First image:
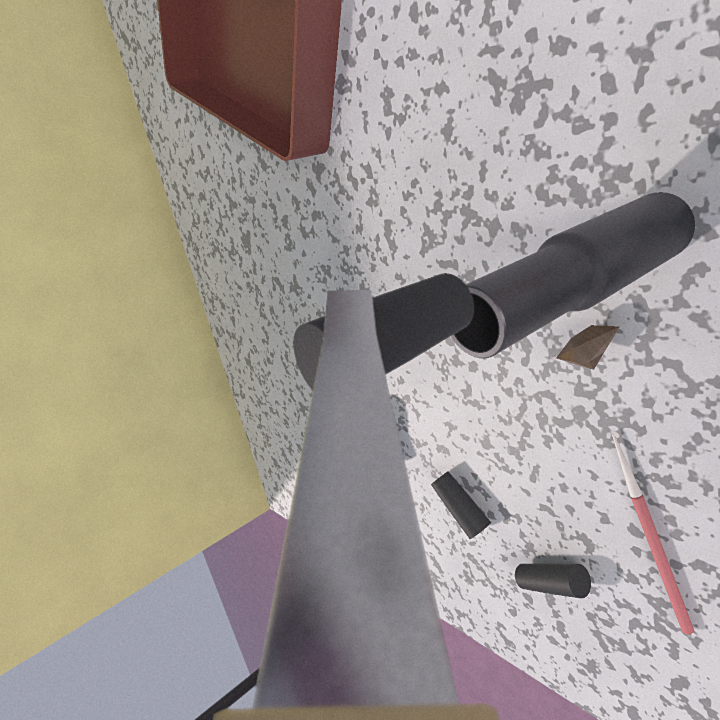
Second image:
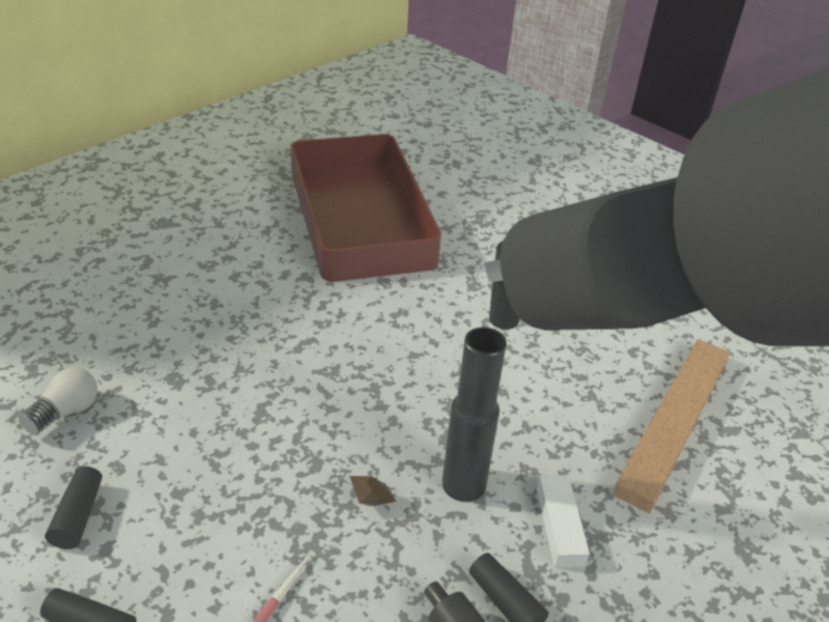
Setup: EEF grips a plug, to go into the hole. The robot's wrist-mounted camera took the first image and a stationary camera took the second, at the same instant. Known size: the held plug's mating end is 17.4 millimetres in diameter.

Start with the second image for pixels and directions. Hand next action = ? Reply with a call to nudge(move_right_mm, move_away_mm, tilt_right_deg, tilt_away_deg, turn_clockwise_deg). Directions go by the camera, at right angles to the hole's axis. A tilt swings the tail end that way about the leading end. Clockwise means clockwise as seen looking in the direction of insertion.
nudge(-7.5, -6.4, 0, 0, 0)
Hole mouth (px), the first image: [472, 323]
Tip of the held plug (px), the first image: [450, 301]
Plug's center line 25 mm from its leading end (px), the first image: [380, 334]
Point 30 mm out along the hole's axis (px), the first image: [396, 363]
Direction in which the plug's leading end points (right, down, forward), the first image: [0.75, -0.37, 0.55]
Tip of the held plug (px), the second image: [504, 319]
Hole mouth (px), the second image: [485, 340]
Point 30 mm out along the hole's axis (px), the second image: [492, 294]
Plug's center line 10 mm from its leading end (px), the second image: [506, 304]
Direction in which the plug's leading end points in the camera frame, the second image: [-0.06, 0.76, 0.65]
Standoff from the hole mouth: 10.0 mm
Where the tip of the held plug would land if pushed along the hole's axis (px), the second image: [501, 334]
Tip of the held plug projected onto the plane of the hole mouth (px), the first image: [474, 290]

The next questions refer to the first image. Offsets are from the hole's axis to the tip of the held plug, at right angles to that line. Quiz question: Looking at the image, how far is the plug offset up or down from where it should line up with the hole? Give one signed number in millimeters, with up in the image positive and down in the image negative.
+7.8 mm
